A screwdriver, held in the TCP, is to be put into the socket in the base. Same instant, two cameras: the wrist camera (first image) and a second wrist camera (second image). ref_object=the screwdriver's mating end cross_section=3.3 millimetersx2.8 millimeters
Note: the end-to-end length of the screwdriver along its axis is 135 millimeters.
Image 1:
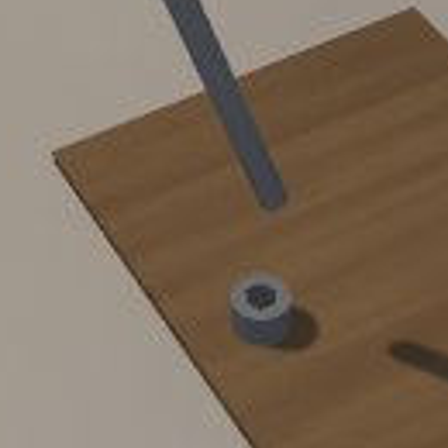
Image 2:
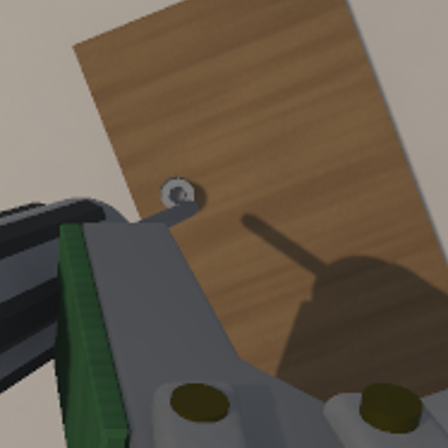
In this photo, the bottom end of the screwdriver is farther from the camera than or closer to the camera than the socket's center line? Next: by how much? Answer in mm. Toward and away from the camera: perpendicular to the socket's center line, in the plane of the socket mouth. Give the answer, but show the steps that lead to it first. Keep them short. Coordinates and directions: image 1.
Tip at (275, 201), socket at (260, 296)
Gap along the axis ≈ 16.9 mm
Pushed straight in, it lands at (274, 298)
Its miss has a component of 1.2 px closer to the camera
Scale that way ≈ 6.65 px/mm
Offset = 1.2 / 6.65 = 0.2 mm
Answer: Closer, 0.2 mm
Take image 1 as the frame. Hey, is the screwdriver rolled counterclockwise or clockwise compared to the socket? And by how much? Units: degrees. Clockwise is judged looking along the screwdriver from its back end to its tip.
Can't tell exactly from this view: somewhere between 49° clockwise and 13° clockwise. A closer look or another angle would help.
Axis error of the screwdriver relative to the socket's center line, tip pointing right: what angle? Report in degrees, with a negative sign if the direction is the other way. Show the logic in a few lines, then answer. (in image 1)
Tip at (275, 201)
20 mm back along its center line: (219, 81)
If it were straight, that would be at (275, 71)
The difference has a component of 56.7 px left
At about 9.82 px/mm, that's 56.7 / 9.82 = 5.8 mm
Its back end leans asin(5.8 / 20) = 17° that way, so its tip points right
Answer: 17
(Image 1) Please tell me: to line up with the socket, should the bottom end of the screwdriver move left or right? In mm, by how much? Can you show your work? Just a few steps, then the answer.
Tip at (275, 201), socket at (260, 296)
Gap along the axis ≈ 16.9 mm
Pushed straight in, it lands at (274, 298)
Its miss has a component of 13.8 px right
Scale that way ≈ 8.69 px/mm
Offset = 13.8 / 8.69 = 1.6 mm
Answer: Left, 1.6 mm
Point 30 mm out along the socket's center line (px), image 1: (260, 117)
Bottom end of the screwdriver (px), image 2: (191, 207)
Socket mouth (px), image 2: (177, 195)
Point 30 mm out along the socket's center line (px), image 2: (188, 214)
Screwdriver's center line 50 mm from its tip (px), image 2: (120, 239)
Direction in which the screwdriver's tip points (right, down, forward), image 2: [0.42, -0.07, 0.90]
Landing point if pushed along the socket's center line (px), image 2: (185, 197)
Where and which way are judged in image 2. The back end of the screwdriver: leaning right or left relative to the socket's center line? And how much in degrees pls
Left, 17°
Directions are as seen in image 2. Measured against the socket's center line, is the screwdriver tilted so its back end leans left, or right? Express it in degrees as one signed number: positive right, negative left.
-17
